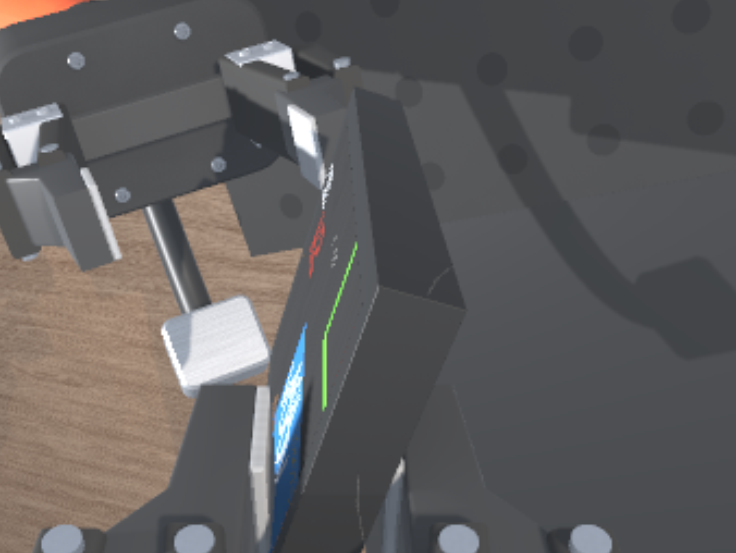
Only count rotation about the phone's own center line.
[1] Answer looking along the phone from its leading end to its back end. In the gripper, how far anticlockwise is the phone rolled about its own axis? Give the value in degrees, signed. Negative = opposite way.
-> 17
